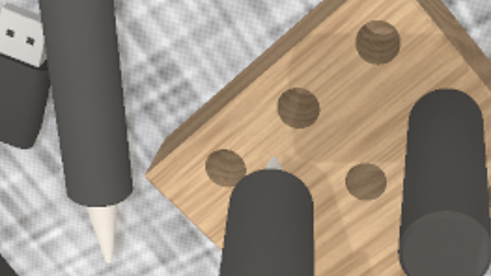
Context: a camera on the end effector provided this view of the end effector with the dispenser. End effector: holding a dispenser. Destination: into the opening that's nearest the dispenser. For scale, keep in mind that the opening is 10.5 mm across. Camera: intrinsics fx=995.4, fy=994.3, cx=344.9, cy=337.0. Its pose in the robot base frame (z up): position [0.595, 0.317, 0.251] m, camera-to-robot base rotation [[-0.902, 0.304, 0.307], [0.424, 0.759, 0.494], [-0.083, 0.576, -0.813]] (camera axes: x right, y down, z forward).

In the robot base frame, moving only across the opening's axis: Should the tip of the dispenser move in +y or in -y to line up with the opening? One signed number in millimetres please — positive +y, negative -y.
-3.5
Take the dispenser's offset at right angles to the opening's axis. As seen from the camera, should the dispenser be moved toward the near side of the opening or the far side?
near
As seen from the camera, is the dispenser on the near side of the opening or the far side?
far
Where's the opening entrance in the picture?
(298, 108)
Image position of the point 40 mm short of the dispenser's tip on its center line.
(268, 248)
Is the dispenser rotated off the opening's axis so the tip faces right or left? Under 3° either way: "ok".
left
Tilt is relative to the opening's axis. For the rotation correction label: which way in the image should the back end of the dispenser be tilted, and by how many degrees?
Left, 6°
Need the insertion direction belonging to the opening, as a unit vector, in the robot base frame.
[0.00, 0.00, -1.00]
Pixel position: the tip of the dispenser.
(274, 160)
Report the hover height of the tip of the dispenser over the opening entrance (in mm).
17.8 mm
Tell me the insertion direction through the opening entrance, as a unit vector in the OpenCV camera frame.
[0.08, -0.58, 0.81]
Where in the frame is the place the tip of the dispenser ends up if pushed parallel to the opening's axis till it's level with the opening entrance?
(284, 129)
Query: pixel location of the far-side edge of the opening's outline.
(292, 127)
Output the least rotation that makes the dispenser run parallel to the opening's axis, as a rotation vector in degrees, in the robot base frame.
[3, 6, 0]
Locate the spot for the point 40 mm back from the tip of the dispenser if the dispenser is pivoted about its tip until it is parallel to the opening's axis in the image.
(245, 247)
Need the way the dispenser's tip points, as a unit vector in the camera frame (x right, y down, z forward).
[-0.03, -0.58, 0.81]
